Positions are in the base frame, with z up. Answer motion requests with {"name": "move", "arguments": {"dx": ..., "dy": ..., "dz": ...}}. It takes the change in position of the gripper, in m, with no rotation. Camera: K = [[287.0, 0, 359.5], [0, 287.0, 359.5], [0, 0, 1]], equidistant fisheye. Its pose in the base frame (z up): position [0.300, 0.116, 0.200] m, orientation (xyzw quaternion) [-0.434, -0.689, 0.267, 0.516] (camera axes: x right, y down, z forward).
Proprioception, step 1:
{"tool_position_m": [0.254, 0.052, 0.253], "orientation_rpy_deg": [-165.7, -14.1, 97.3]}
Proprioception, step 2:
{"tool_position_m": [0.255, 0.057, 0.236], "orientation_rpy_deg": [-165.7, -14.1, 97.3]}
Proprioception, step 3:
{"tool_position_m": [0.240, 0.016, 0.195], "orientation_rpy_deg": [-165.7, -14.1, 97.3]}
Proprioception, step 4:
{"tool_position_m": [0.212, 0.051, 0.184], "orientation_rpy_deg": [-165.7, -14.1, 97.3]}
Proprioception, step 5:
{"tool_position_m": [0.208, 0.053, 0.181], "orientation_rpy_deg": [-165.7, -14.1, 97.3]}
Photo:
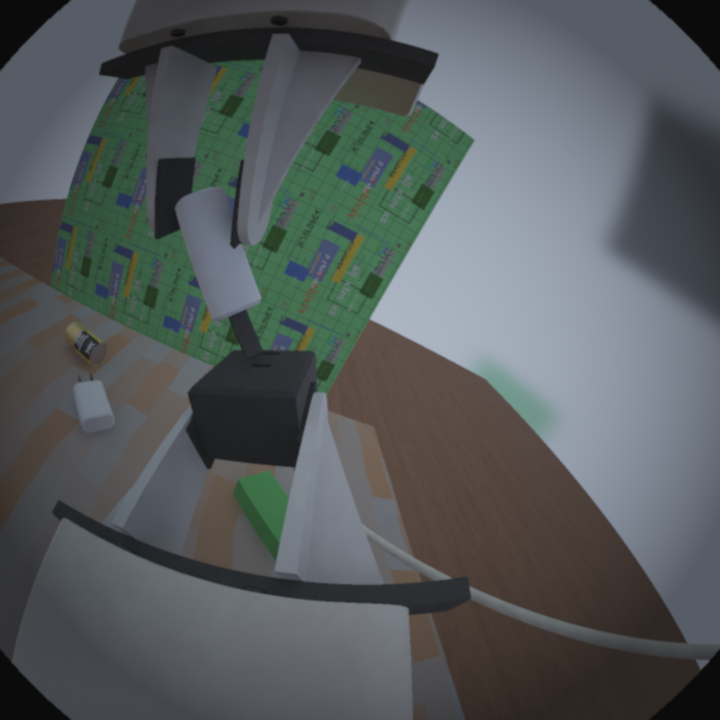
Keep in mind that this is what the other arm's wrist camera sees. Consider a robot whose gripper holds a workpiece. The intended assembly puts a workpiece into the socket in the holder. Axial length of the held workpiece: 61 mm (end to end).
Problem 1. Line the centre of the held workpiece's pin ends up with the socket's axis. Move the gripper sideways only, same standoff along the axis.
{"name": "move", "arguments": {"dx": -0.001, "dy": 0.004, "dz": 0.002}}
